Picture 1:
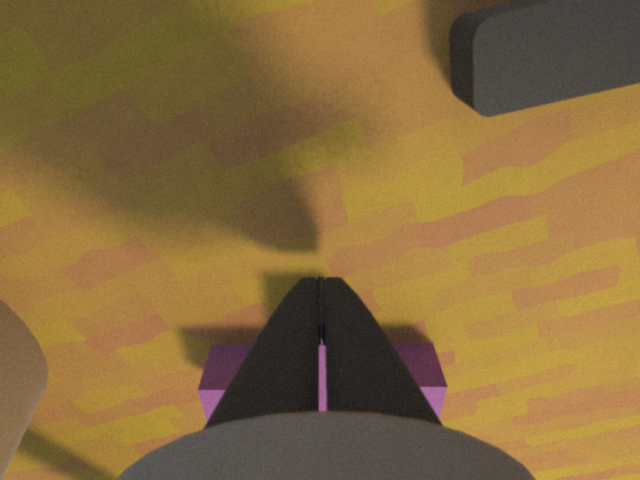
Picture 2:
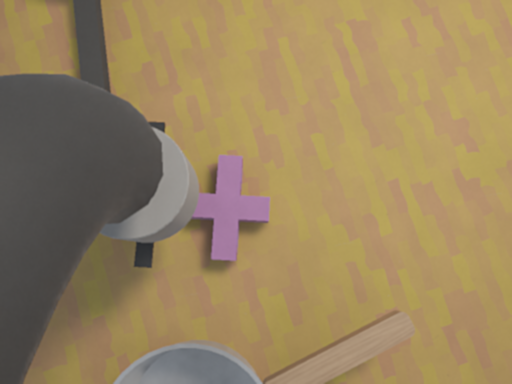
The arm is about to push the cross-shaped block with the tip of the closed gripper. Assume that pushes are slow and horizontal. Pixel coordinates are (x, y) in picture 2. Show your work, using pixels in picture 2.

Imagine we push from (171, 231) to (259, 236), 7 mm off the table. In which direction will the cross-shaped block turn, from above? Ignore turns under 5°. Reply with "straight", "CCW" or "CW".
Center of mass: (227, 208)
Looking along the push, its line passes 26 mm right of the center of mass.
Pushing on the right turns it counterclockwise.
Answer: CCW
